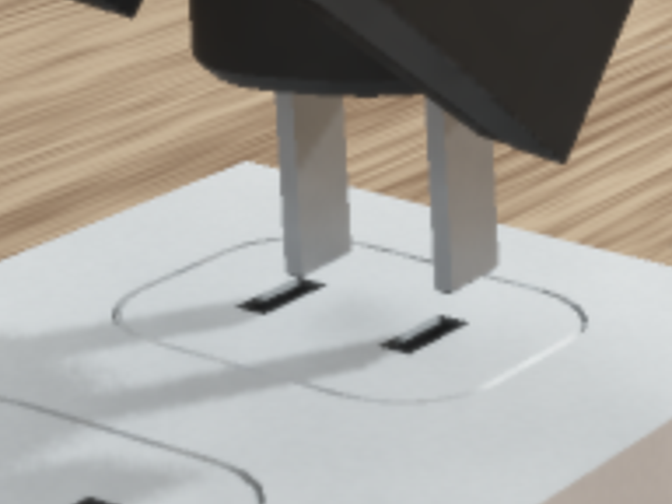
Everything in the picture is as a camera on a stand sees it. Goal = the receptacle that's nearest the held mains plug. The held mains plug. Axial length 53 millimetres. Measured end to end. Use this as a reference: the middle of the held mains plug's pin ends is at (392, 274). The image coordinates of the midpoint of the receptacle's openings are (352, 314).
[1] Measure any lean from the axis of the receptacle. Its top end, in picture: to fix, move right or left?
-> right
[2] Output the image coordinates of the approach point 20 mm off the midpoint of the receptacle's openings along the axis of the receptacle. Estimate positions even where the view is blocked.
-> (362, 50)
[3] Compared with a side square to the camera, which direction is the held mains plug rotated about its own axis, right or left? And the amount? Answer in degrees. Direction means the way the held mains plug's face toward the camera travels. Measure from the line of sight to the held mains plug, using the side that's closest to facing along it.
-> Left, 34°
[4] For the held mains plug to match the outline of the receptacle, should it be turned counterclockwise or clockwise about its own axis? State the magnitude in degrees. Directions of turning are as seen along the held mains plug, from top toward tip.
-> Clockwise, 3°
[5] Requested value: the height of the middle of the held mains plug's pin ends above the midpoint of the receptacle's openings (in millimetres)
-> 3.1 mm
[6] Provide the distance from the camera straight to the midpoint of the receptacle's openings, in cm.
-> 23.6 cm
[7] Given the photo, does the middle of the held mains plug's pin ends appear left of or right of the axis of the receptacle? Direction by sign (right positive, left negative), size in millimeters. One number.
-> +2.8
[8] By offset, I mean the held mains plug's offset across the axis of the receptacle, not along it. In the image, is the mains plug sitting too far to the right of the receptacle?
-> Yes
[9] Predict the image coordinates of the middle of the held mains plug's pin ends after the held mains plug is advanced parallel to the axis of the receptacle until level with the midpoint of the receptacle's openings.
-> (390, 314)
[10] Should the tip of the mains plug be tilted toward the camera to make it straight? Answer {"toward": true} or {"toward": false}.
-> {"toward": false}
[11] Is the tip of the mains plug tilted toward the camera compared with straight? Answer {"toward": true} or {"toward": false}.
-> {"toward": true}
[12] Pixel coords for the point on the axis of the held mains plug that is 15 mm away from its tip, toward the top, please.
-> (381, 72)
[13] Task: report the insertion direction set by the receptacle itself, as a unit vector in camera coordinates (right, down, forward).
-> [-0.07, 0.98, 0.17]
